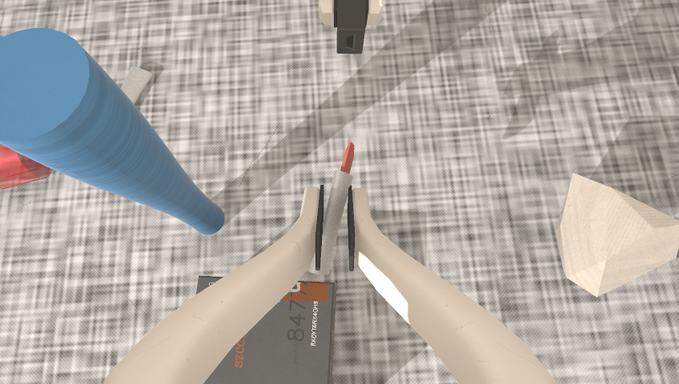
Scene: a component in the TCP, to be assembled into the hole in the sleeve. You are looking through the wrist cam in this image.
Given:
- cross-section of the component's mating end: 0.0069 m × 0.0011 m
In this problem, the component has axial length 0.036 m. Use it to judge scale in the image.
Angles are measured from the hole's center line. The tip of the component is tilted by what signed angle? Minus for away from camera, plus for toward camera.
+3°
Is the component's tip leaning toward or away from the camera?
It's leaning toward the camera.
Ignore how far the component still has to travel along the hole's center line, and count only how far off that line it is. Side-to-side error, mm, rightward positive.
1 mm
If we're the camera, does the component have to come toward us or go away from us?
toward us
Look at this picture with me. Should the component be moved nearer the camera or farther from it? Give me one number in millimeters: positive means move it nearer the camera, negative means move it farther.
+1 mm
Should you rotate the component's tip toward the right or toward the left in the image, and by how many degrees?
Toward the left, 13°
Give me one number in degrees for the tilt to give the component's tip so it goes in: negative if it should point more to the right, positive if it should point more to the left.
+13°
